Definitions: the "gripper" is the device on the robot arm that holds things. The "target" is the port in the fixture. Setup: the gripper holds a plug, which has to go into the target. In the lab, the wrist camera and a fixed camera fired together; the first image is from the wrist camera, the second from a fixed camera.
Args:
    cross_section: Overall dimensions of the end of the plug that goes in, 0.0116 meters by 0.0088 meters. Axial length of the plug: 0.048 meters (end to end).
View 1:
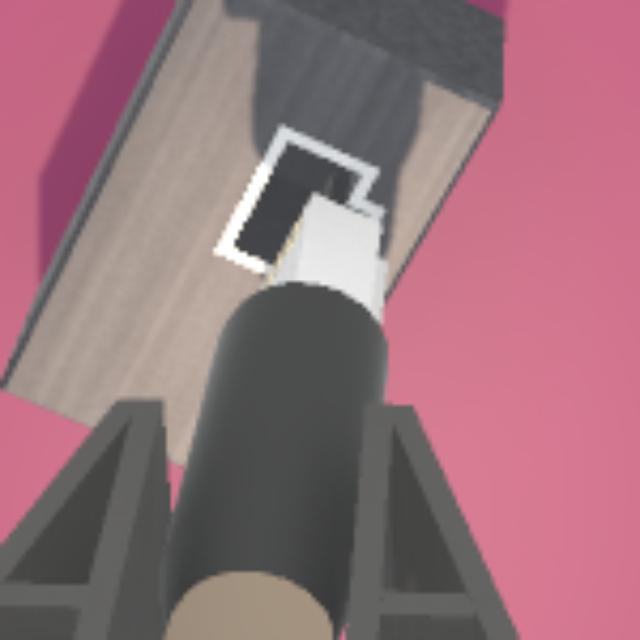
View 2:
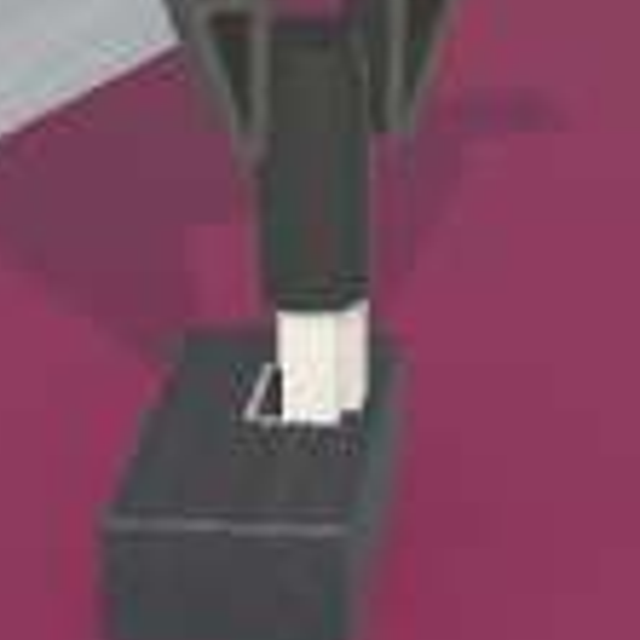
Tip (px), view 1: [319, 257]
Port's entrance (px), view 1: [296, 211]
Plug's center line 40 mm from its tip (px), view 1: [263, 563]
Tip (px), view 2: [318, 400]
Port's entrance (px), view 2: [292, 394]
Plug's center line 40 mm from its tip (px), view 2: [309, 94]
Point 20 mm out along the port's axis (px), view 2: [287, 245]
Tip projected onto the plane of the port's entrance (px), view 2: [318, 406]
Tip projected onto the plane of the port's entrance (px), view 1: [320, 252]
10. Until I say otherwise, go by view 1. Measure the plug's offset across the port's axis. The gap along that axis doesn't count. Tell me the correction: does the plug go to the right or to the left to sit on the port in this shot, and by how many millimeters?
To the left, 3 millimeters
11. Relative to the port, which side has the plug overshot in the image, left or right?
Right
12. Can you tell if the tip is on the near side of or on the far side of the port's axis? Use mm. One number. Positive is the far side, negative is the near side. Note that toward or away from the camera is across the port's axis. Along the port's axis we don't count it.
4
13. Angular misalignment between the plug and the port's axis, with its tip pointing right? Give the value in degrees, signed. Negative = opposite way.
0
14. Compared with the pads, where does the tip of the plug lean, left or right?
Right
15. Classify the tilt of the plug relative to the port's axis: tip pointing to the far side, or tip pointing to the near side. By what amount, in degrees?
0°
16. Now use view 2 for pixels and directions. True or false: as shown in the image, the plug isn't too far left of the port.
True
